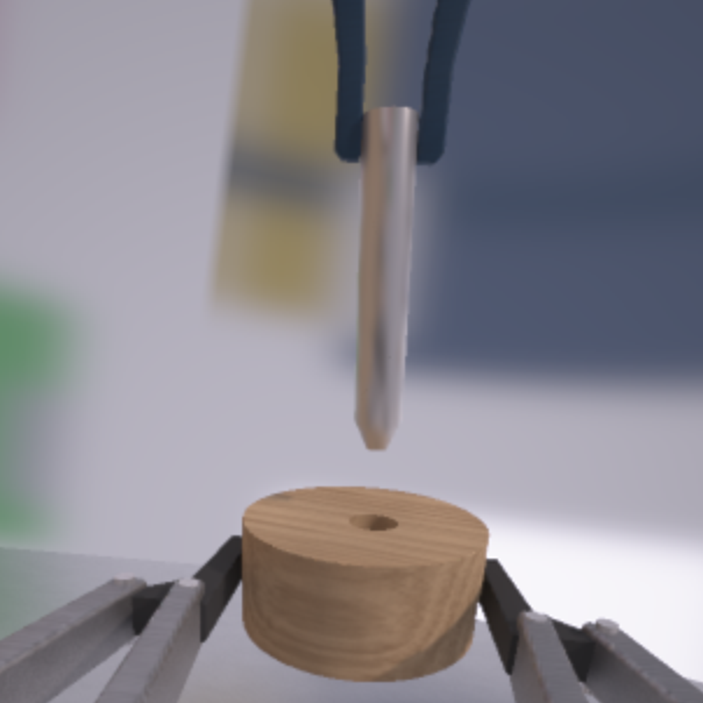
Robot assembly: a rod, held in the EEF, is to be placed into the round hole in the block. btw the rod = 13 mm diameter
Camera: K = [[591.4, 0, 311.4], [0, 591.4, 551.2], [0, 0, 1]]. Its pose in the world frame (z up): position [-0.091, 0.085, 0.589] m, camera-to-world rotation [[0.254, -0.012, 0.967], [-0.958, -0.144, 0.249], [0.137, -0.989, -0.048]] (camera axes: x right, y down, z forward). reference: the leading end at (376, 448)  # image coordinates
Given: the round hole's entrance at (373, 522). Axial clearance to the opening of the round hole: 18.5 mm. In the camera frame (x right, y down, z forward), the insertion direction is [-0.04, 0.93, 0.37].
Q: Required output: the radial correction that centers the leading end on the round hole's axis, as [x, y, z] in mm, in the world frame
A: [-8.0, -2.2, -2.8]
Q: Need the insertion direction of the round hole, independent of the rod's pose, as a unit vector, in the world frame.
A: [0.33, 0.00, -0.94]
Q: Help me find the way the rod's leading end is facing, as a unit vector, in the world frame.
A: [0.34, -0.04, -0.94]
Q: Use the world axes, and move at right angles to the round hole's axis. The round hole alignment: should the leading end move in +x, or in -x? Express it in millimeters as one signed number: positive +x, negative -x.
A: -8.0
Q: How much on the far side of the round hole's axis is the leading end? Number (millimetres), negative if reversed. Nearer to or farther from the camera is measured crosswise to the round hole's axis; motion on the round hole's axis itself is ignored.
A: +8.7
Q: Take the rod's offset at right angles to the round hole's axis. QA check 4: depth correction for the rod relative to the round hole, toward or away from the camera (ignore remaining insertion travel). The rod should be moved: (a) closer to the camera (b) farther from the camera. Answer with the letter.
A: a
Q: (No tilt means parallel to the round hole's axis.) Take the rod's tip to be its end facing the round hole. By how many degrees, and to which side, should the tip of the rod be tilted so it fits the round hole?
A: 3° to the left
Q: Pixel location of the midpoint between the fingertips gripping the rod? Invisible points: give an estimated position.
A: (387, 162)
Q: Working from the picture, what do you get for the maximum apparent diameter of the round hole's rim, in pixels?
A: 50 px
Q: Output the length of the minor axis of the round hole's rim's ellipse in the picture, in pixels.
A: 16 px
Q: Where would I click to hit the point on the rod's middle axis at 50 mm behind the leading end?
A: (384, 245)
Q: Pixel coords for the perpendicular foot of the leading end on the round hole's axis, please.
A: (379, 455)
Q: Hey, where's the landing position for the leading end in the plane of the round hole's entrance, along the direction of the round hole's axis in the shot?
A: (371, 512)
